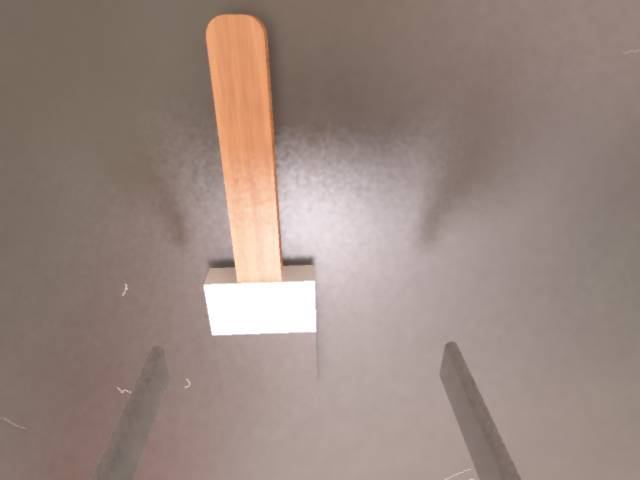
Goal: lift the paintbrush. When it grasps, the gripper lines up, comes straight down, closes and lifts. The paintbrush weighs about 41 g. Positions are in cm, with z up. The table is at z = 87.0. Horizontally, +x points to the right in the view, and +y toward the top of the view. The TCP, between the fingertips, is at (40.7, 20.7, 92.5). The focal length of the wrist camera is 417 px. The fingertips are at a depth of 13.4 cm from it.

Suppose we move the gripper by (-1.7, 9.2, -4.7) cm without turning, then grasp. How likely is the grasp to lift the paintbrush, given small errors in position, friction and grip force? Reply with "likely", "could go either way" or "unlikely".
likely
